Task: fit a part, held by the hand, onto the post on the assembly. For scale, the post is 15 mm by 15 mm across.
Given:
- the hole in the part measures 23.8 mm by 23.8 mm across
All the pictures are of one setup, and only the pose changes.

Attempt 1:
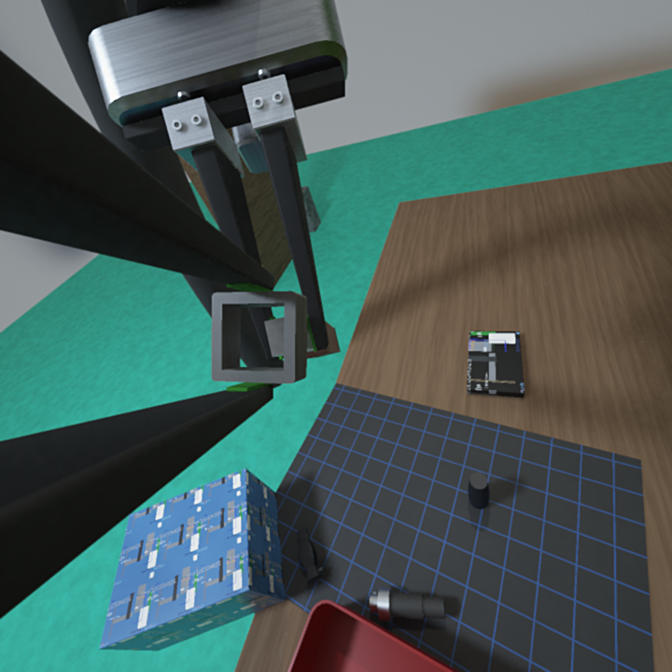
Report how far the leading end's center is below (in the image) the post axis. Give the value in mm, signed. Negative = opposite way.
1.2
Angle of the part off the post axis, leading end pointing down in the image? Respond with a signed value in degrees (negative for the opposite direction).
-2
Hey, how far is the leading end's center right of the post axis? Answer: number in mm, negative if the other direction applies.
-5.3
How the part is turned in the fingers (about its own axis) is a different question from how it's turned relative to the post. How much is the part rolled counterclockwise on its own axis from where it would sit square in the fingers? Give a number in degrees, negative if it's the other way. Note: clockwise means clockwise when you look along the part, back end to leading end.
0
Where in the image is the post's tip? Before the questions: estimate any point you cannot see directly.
(285, 334)
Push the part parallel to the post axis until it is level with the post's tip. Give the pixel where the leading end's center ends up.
(272, 337)
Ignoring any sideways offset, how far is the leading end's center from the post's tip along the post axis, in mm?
Hard to tell from nearly end-on: about 0 to 14 mm. A side view would help.

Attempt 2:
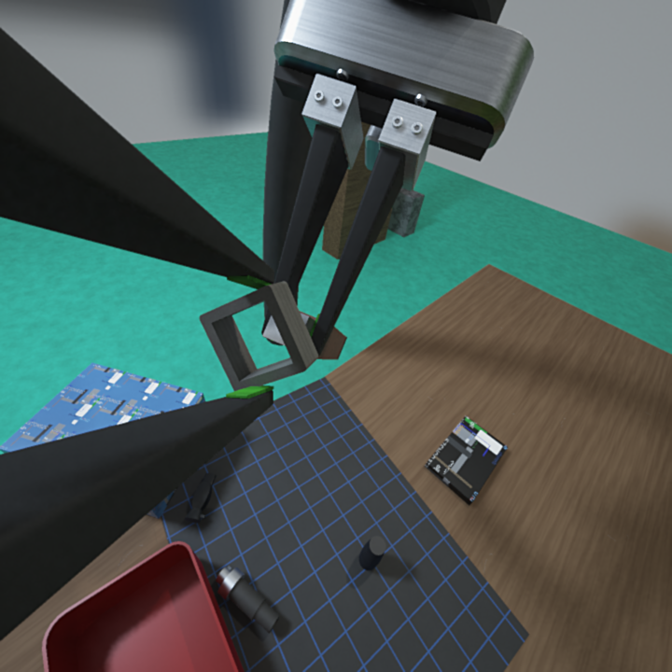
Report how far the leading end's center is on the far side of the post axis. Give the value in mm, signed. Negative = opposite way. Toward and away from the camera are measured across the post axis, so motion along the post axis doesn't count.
3.1
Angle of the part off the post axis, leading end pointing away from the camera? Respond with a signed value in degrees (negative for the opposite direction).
-4
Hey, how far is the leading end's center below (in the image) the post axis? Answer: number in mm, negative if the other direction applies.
4.8
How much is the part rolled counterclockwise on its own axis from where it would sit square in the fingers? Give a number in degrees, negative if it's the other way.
19
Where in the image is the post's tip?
(285, 326)
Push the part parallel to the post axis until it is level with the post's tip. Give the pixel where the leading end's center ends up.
(275, 334)
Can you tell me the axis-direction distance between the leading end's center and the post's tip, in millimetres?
8.2 mm

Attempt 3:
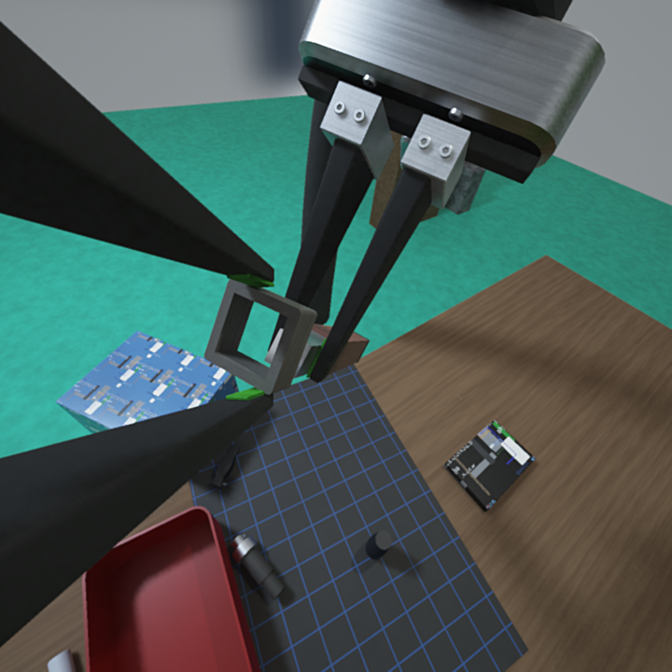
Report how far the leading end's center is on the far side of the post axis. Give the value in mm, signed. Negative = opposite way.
4.7
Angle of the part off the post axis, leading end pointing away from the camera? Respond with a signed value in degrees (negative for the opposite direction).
-9
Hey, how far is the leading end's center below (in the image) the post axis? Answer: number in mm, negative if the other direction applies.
-7.6
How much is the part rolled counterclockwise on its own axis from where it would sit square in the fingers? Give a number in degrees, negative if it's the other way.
-23
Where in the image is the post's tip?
(287, 353)
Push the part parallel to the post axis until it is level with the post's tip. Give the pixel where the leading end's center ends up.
(275, 335)
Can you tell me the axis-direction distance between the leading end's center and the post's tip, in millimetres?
5.5 mm

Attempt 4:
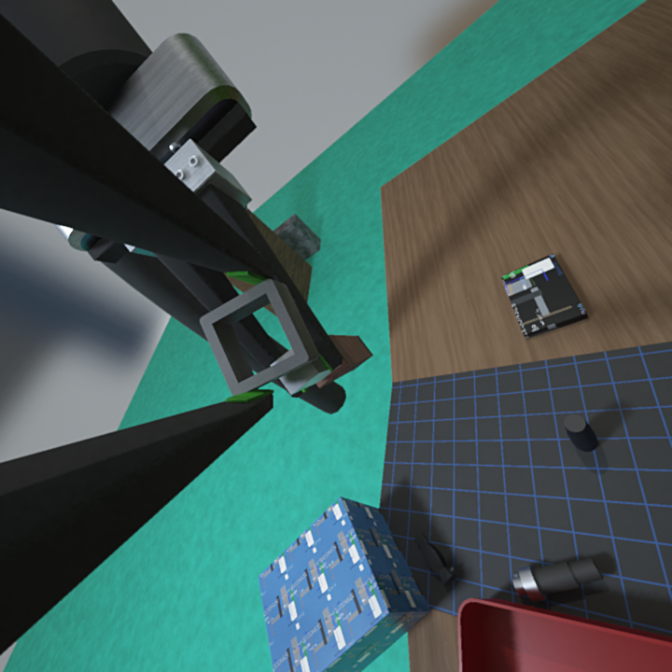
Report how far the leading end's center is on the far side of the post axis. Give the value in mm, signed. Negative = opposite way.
6.2
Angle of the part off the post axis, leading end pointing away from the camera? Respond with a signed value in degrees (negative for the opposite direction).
0
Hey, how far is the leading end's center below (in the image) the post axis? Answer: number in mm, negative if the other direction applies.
-13.7
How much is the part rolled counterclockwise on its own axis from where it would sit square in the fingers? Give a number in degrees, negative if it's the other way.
27
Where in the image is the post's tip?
(294, 369)
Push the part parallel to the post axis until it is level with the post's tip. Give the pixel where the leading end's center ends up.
(276, 338)
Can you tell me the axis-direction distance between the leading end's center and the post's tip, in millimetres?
7.7 mm

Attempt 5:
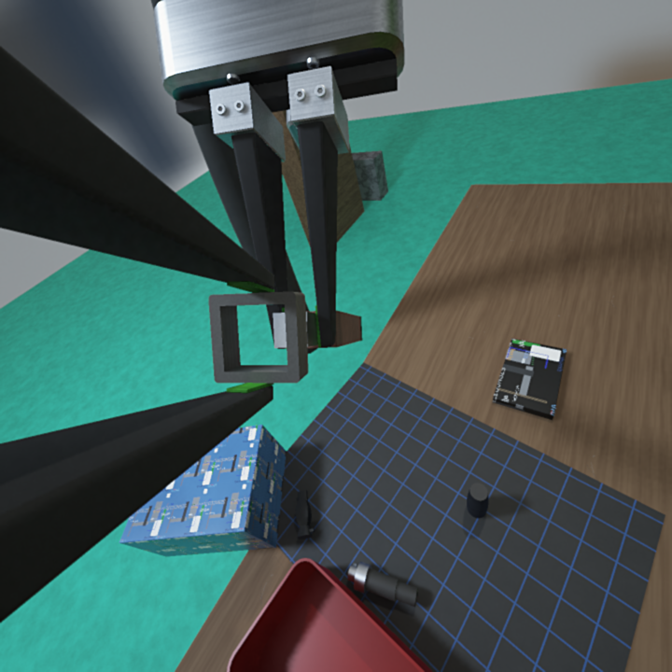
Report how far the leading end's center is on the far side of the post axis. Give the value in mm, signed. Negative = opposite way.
4.7
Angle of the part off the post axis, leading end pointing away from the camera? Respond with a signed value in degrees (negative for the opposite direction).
3
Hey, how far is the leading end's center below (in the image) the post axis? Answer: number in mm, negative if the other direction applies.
1.8
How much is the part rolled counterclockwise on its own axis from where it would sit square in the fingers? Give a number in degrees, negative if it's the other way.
1
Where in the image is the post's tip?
(290, 329)
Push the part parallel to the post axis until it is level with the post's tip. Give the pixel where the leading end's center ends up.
(280, 334)
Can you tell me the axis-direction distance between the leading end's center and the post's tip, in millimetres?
13.0 mm

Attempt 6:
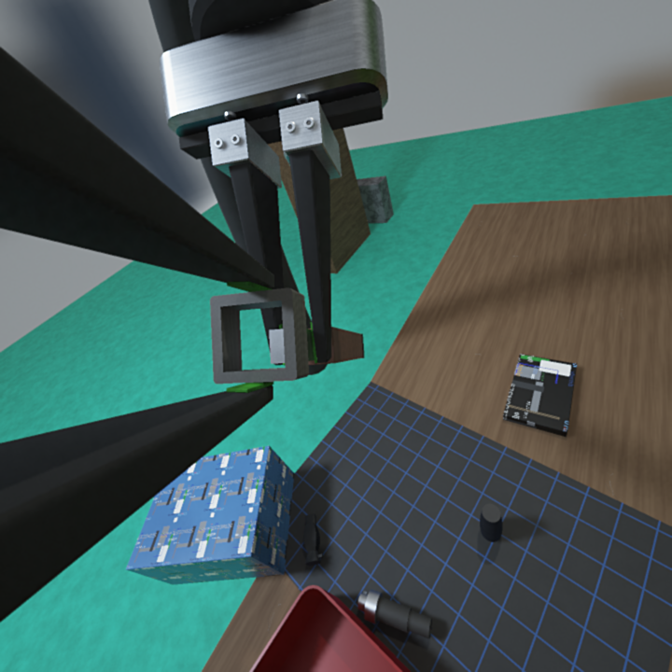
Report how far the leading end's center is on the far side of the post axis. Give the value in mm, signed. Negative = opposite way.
0.3
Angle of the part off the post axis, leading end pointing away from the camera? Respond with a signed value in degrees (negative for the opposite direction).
0
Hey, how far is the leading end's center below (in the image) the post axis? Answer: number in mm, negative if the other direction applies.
-2.9
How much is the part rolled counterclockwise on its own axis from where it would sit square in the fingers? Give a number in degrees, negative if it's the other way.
4
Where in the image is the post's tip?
(285, 345)
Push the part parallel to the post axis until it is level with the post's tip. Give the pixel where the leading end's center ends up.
(285, 339)
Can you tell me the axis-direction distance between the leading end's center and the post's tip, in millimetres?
16.8 mm

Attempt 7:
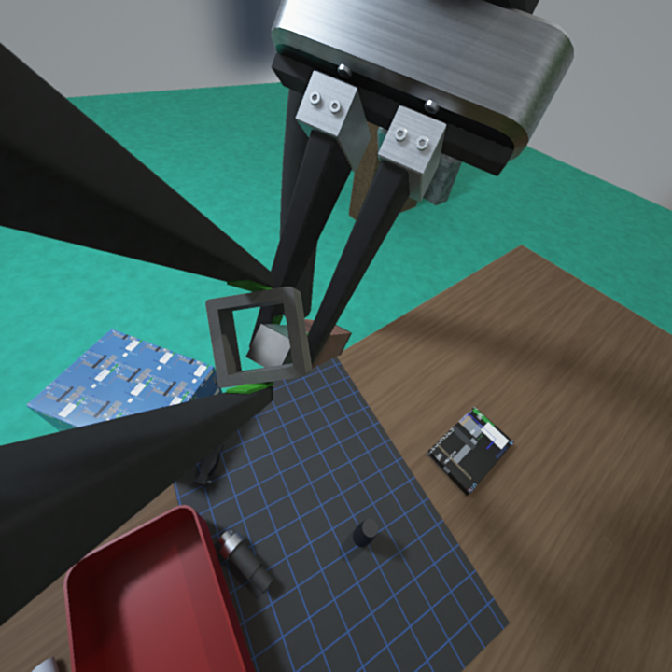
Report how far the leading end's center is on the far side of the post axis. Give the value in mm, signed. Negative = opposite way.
-0.8
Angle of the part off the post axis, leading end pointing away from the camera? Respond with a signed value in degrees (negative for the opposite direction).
5
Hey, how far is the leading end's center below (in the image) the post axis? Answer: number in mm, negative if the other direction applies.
-5.0
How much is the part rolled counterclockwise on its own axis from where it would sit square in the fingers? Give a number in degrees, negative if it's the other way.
9
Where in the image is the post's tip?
(269, 349)
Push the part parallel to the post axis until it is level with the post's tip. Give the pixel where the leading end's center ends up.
(269, 336)
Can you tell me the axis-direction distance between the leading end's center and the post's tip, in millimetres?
3.1 mm

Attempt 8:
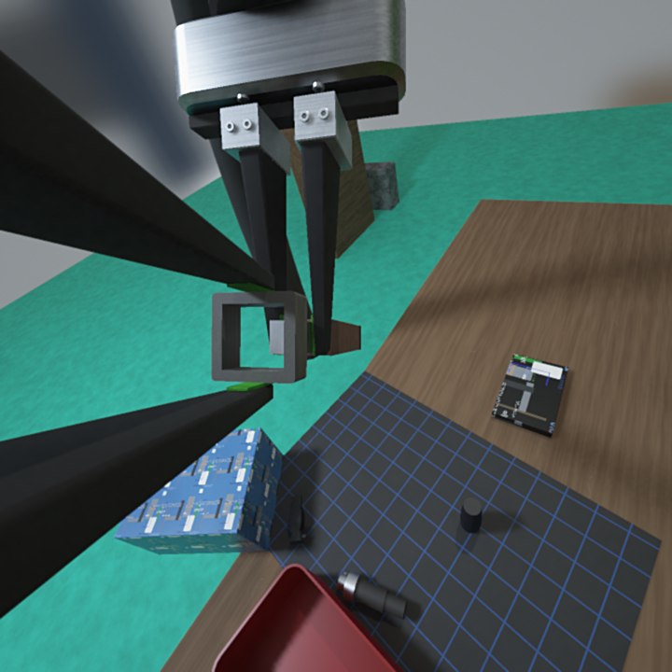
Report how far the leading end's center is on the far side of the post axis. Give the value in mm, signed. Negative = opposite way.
0.0
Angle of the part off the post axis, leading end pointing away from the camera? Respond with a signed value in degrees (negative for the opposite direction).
0
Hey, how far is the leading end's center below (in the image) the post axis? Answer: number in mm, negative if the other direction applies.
0.0
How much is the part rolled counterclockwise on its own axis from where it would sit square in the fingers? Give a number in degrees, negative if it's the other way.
0
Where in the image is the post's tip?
(285, 337)
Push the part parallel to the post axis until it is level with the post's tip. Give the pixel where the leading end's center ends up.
(285, 337)
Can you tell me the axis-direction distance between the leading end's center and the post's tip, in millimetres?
17.9 mm
